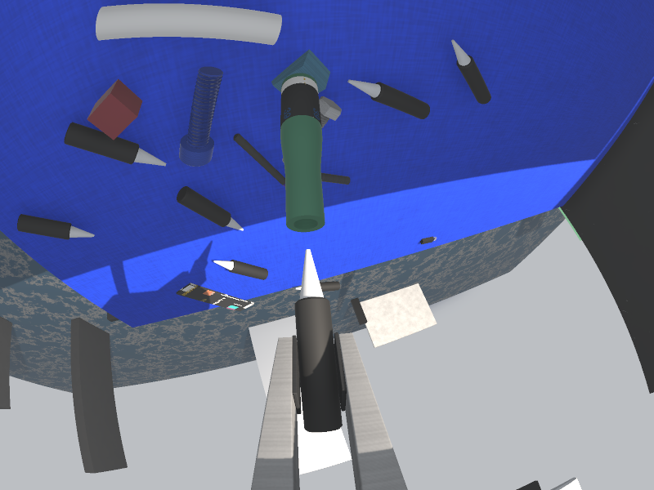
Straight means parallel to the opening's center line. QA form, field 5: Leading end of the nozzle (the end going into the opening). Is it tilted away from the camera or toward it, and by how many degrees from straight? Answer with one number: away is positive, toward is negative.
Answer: 5°
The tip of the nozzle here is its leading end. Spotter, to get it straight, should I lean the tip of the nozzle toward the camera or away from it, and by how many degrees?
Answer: Toward the camera, 5°
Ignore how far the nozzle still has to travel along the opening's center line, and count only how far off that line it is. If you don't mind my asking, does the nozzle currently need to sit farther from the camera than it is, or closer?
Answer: closer
